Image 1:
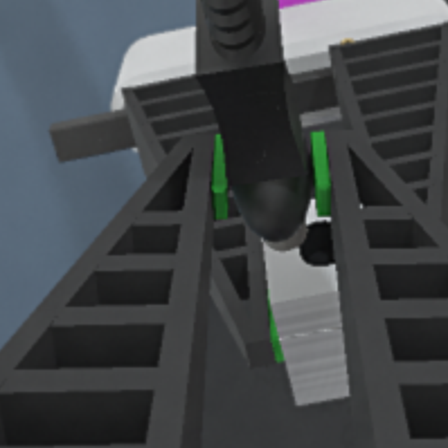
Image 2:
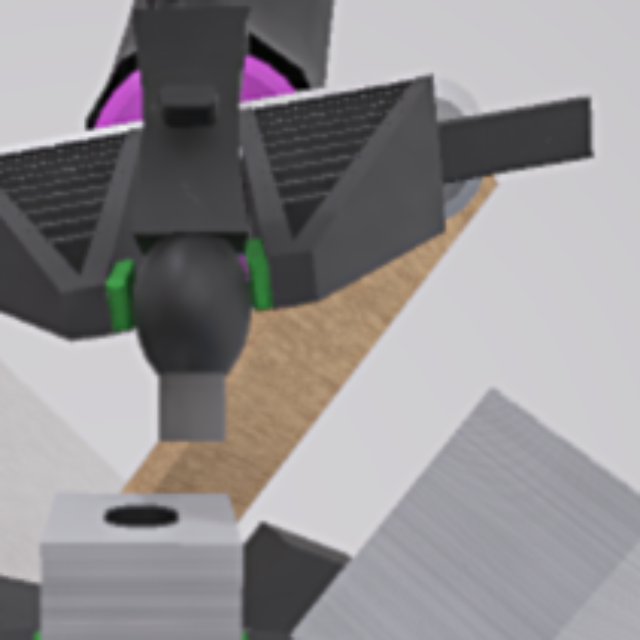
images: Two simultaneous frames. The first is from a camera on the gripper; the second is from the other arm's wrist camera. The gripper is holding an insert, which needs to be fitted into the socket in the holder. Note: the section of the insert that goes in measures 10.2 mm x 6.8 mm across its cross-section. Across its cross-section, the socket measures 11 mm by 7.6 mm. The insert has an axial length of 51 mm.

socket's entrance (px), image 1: [322, 242]
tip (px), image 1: [284, 226]
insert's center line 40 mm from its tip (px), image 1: [236, 23]
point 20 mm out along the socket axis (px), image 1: [301, 143]
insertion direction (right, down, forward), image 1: [0.19, 0.83, 0.53]
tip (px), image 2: [192, 441]
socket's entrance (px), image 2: [141, 516]
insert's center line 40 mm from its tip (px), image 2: [192, 29]
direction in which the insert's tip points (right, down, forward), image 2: [0.01, 0.99, 0.11]
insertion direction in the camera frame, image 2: [0.00, 0.96, 0.27]
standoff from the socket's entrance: 7.1 mm
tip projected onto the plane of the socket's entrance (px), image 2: [191, 510]
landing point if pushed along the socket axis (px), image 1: [292, 260]
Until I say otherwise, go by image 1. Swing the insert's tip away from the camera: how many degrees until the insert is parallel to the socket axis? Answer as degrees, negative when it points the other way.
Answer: -9
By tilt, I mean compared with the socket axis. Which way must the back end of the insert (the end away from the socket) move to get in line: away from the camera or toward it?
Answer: Away from the camera
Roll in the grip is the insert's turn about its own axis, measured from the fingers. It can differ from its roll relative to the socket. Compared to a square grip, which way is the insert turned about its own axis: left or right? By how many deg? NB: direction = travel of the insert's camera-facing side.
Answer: right, 2°
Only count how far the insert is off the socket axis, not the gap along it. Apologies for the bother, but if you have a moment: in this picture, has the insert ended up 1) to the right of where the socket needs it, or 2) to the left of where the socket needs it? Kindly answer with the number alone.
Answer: 2
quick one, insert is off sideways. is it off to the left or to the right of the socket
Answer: to the left
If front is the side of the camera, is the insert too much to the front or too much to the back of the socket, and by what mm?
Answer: Too much to the front, 2.6 mm.
